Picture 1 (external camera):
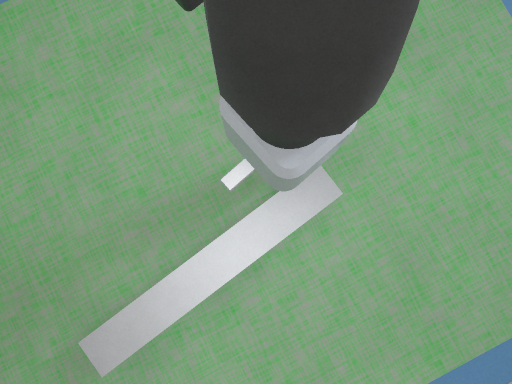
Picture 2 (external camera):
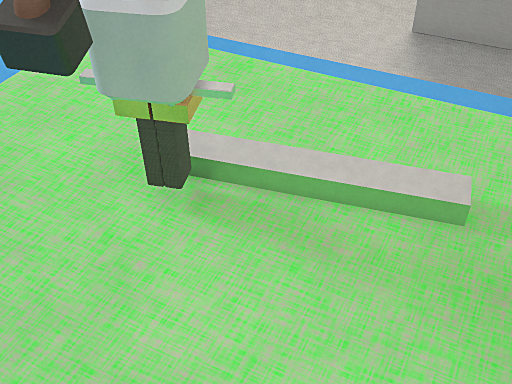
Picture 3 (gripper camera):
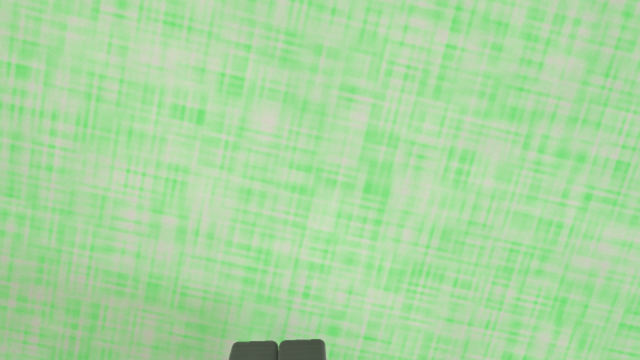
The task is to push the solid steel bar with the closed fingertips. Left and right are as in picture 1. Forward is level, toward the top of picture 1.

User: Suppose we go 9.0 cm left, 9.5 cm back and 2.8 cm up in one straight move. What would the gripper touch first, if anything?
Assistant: Nothing
